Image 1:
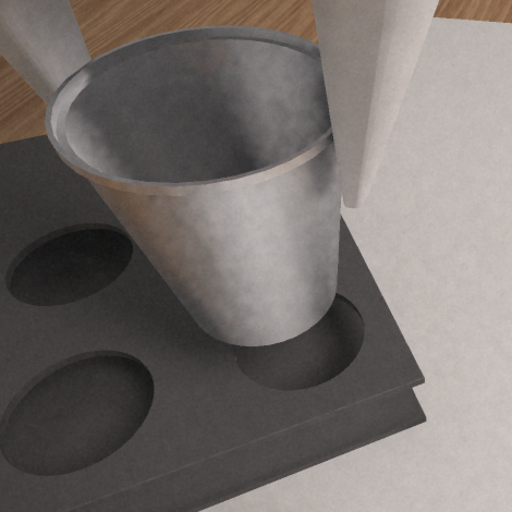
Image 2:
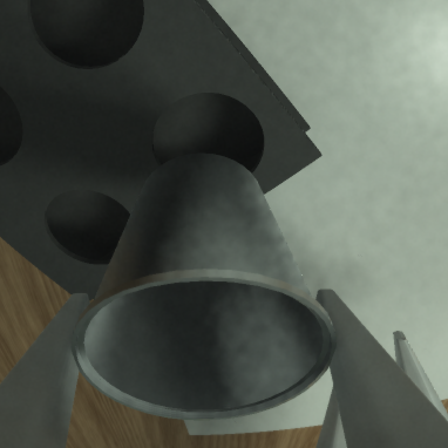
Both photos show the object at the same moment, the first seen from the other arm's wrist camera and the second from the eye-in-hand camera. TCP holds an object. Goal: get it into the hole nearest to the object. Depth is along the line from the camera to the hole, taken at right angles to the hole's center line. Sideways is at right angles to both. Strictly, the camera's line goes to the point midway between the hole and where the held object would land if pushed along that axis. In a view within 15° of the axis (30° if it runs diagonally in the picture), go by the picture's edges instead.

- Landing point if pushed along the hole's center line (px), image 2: (203, 160)
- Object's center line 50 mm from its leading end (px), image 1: (217, 130)
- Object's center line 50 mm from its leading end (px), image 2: (203, 335)
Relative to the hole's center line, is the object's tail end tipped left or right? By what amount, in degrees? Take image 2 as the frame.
Right, 2 degrees
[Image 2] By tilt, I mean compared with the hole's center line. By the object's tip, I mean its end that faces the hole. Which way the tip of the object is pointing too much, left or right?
It points too much to the left.
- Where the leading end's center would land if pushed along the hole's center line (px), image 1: (285, 350)
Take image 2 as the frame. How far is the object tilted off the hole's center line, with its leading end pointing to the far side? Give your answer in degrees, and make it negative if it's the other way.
-1
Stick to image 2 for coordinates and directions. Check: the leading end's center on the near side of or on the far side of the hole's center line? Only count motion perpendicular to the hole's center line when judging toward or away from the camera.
Far side
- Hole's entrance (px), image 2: (208, 145)
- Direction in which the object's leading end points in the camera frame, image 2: [-0.02, -0.43, 0.90]
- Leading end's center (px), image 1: (264, 288)
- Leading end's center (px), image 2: (201, 206)
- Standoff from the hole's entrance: 28.6 mm
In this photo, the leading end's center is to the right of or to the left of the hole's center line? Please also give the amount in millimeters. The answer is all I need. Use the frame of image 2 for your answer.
Left, 1.5 mm
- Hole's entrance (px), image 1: (299, 335)
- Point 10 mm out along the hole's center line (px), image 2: (207, 159)
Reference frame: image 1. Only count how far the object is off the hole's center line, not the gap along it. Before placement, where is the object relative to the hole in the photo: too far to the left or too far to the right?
It's too far to the left.
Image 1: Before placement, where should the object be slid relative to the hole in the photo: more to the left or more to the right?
It should be slid more to the right.
